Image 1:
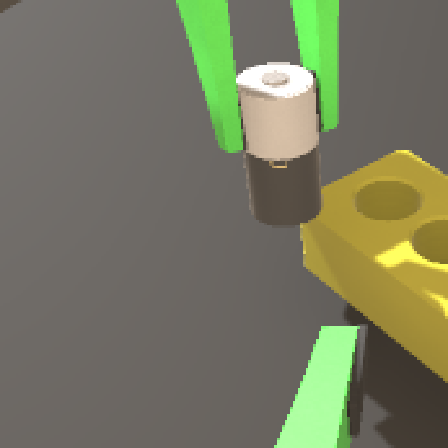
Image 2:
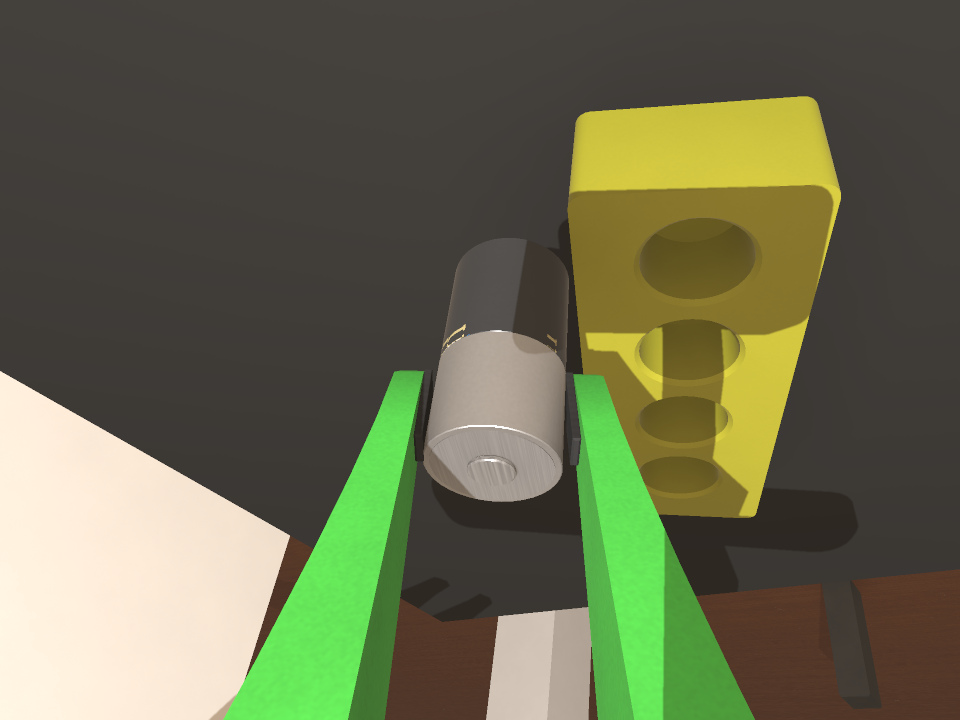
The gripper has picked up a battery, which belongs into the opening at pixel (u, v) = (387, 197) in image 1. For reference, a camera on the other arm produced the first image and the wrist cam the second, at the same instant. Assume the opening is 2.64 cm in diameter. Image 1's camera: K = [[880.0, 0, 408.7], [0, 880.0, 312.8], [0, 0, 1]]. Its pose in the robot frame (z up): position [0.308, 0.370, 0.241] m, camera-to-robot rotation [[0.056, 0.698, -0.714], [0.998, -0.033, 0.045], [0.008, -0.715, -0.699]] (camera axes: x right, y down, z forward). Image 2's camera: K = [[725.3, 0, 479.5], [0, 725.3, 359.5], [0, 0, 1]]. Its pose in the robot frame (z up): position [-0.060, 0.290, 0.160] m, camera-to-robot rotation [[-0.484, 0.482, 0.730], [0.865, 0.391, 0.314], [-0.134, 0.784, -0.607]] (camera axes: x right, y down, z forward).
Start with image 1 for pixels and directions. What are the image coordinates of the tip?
(286, 207)

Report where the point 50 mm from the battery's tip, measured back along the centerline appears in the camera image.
(274, 80)

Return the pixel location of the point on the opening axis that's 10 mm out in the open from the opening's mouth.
(387, 176)

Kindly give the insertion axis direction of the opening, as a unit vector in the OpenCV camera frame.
[-0.01, 0.72, 0.70]

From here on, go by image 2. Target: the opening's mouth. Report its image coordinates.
(696, 264)

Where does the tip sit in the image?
(511, 280)

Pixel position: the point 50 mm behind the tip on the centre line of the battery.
(491, 467)

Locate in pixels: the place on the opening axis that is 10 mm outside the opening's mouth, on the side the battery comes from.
(698, 295)

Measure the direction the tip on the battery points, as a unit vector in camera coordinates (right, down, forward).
[0.10, -0.76, 0.64]

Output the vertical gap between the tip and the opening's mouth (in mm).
11.9 mm

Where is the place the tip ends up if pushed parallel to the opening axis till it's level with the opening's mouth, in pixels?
(517, 244)

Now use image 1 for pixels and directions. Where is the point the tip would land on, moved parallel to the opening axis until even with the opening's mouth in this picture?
(289, 232)

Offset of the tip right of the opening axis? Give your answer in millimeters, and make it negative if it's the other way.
-38.2

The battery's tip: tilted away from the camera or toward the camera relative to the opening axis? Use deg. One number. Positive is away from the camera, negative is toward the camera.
-3.0

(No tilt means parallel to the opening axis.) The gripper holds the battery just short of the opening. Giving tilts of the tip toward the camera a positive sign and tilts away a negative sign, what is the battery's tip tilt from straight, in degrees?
+3.0°

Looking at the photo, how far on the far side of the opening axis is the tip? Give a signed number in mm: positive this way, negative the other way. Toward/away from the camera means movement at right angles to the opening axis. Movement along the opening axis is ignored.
-18.4

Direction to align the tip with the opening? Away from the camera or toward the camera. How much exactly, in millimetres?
Away, 18.4 mm

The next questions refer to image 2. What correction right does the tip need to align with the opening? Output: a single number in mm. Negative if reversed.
42.0

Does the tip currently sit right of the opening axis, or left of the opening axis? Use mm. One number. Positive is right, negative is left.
-42.0
